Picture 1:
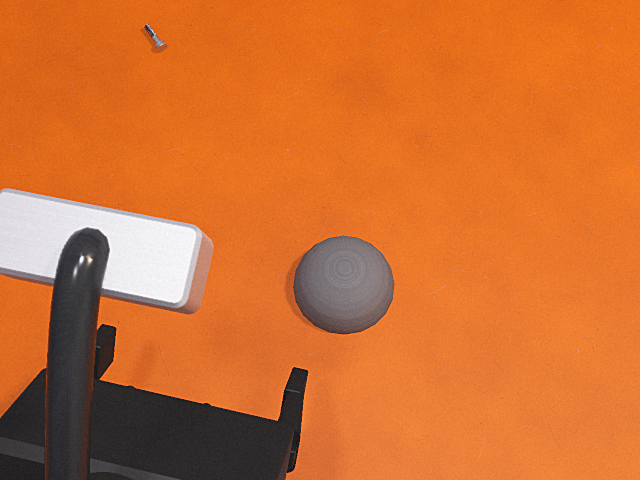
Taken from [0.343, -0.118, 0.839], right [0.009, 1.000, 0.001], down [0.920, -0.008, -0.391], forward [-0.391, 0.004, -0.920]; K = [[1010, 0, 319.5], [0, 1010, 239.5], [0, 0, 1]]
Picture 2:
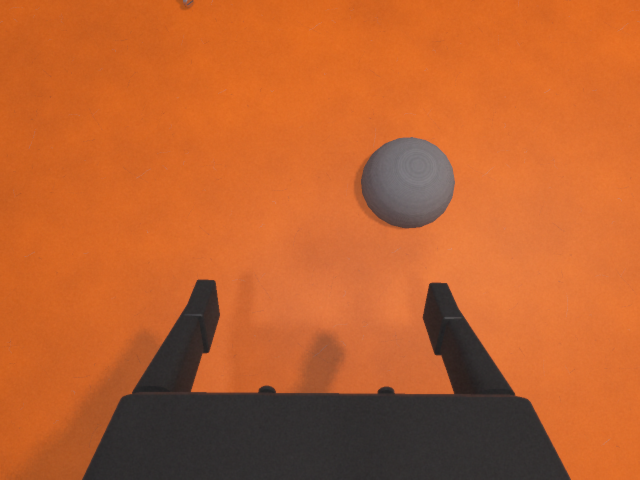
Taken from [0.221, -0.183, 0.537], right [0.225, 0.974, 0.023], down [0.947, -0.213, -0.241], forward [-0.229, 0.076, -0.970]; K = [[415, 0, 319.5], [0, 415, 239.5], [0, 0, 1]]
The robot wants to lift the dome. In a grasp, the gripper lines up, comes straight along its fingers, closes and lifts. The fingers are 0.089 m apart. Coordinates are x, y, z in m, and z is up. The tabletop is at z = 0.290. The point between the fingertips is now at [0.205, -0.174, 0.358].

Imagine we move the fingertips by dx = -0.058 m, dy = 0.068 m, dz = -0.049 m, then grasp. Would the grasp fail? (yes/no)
yes

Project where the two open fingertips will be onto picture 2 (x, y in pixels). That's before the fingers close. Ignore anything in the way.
[334, 183] and [485, 186]

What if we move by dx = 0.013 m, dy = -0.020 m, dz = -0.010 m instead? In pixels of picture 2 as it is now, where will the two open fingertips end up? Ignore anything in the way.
[183, 339] and [385, 341]

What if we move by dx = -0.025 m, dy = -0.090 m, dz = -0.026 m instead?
[36, 294] and [220, 296]

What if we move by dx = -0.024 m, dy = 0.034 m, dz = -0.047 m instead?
[289, 251] and [448, 253]

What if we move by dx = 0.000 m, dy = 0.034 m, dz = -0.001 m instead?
[296, 280] and [499, 283]

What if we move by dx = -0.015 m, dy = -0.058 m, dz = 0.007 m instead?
[67, 292] and [286, 295]

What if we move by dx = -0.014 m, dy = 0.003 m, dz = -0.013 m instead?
[226, 271] and [416, 273]
